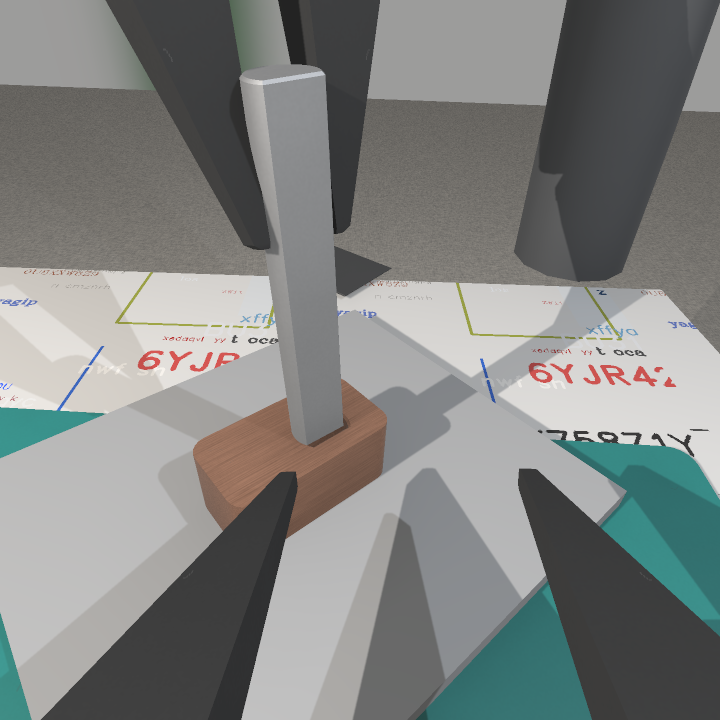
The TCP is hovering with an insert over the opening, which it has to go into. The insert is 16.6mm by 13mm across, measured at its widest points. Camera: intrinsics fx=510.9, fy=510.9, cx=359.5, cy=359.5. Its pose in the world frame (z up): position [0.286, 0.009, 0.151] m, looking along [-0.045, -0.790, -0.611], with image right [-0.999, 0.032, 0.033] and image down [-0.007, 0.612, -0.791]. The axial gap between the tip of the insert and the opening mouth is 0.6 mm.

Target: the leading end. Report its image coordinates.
[317, 427]

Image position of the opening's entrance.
[321, 426]

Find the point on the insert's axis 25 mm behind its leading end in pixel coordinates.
[311, 368]

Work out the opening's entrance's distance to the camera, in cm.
16.7 cm

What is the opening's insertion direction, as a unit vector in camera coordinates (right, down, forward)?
[-0.03, 0.79, 0.61]

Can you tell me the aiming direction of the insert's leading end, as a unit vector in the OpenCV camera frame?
[0.01, 0.77, 0.64]

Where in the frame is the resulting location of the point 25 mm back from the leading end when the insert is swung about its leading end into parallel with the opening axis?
[316, 366]

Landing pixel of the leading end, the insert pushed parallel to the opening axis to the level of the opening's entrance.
[317, 429]

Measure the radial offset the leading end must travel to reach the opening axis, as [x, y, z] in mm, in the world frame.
[-1.4, -1.1, 0.0]

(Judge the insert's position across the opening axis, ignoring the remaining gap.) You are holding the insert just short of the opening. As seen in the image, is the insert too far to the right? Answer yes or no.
No

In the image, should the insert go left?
No

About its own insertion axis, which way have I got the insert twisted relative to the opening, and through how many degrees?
Clockwise, through 4 degrees.

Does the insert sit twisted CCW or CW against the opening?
It sits twisted 4° CW.

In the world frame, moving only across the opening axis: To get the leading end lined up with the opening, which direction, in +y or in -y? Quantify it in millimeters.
-y, 1 mm

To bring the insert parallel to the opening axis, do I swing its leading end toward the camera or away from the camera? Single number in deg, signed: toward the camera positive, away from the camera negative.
2

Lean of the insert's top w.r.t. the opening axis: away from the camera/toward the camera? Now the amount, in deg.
toward, 2°

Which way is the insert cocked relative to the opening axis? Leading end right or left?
right

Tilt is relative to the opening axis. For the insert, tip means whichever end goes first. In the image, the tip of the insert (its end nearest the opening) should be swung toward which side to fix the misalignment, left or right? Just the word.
left

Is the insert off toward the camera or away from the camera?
toward the camera

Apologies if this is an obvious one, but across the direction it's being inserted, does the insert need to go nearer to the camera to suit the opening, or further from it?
further

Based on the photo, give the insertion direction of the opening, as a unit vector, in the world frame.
[0.00, 0.00, -1.00]
